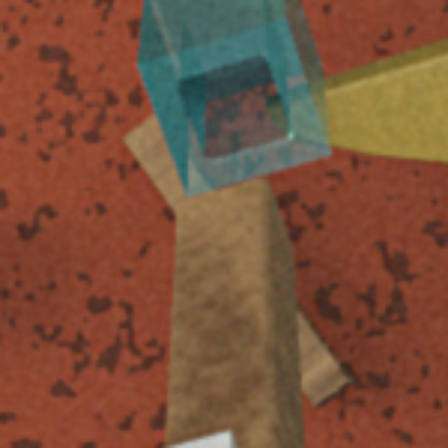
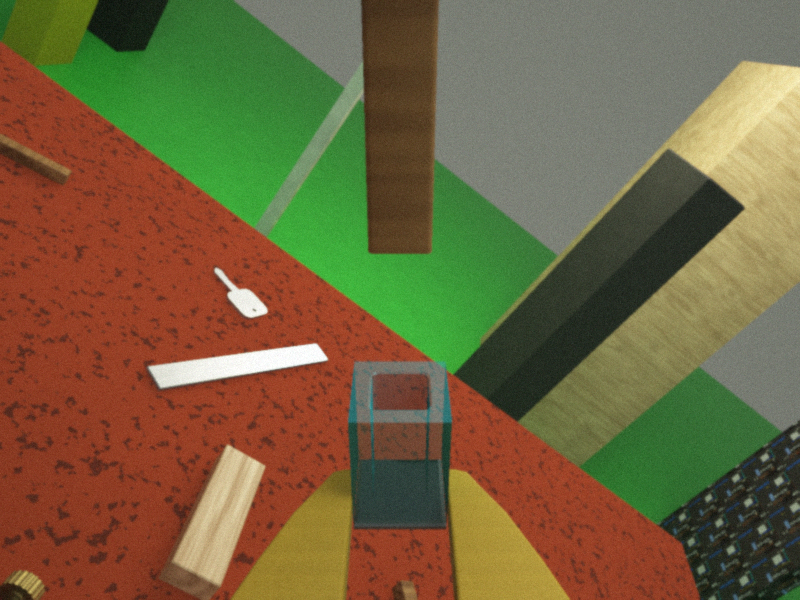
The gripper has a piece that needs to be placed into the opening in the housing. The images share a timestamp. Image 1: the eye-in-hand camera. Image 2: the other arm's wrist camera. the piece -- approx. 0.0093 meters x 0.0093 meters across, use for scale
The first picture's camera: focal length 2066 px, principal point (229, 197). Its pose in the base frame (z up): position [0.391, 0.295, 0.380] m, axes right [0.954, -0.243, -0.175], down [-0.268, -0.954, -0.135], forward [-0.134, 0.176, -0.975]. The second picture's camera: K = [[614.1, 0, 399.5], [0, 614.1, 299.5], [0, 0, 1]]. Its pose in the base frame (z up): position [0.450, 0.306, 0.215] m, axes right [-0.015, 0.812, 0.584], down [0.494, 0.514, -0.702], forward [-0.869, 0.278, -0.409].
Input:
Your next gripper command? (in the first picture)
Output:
It's lined up and straight, so guide it straight in.
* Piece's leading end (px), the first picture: (235, 229)
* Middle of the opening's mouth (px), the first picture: (235, 110)
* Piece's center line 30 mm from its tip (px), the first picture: (236, 393)
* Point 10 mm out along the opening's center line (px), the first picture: (235, 149)
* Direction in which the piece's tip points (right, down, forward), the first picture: [0.00, -0.45, 0.89]
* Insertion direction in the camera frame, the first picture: [0.00, -0.45, 0.89]
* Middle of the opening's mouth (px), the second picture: (400, 389)
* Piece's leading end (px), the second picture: (400, 240)
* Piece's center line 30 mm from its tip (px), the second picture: (400, 25)
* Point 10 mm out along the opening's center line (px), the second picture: (400, 342)
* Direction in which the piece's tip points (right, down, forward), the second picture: [0.00, 0.87, 0.49]
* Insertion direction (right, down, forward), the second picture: [0.00, 0.87, 0.49]
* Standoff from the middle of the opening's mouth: 28 mm
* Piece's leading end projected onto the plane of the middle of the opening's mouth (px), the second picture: (400, 389)
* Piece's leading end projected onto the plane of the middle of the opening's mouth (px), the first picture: (235, 110)
